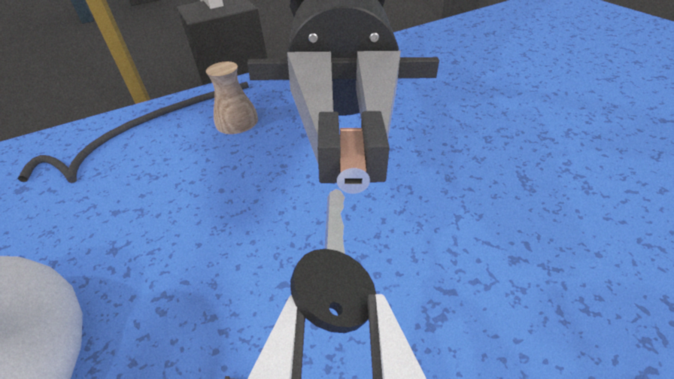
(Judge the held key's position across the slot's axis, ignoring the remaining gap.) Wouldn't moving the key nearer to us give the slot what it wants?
Yes
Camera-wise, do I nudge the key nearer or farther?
nearer
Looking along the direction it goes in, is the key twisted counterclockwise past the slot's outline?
No.
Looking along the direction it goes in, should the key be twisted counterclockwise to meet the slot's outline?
Yes.
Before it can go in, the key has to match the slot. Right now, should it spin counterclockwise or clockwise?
counterclockwise
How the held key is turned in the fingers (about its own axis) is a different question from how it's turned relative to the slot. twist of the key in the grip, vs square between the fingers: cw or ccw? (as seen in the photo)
cw
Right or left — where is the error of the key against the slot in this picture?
Left
